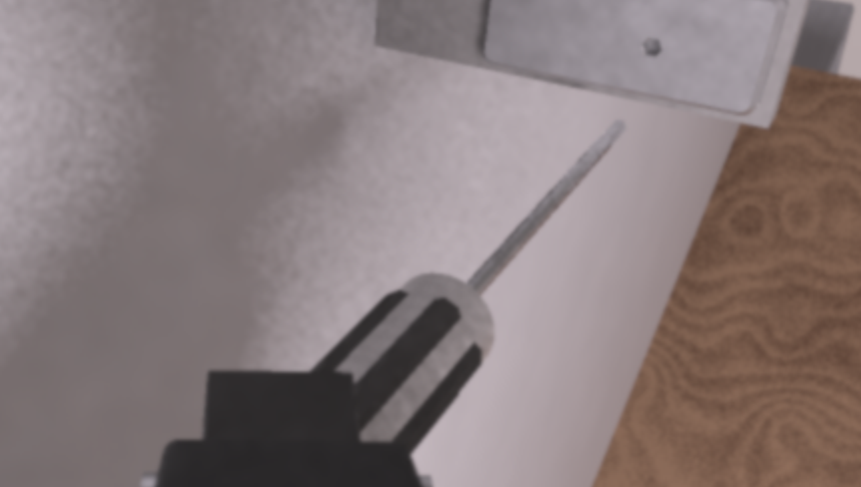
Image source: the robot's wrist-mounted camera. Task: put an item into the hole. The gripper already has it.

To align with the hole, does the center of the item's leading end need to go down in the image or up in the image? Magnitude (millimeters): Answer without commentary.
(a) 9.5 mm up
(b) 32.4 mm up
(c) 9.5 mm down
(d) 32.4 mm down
a
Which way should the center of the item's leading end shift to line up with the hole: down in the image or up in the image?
up
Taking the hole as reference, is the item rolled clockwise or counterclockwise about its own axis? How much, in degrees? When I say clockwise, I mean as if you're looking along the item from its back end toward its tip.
Can't tell exactly from this view: probably between 23° clockwise and 8° counterclockwise. A closer look or another angle would help.
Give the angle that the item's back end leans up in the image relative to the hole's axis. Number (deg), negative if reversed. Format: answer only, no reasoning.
1
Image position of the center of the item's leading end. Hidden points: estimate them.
(619, 126)
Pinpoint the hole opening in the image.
(651, 48)
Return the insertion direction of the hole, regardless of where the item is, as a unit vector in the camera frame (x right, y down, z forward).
[0.50, -0.56, 0.66]
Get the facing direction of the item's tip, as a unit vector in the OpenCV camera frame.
[0.51, -0.54, 0.67]
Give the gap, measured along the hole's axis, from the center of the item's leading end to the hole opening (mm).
19.3 mm
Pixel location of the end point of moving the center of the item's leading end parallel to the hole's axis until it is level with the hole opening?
(646, 93)
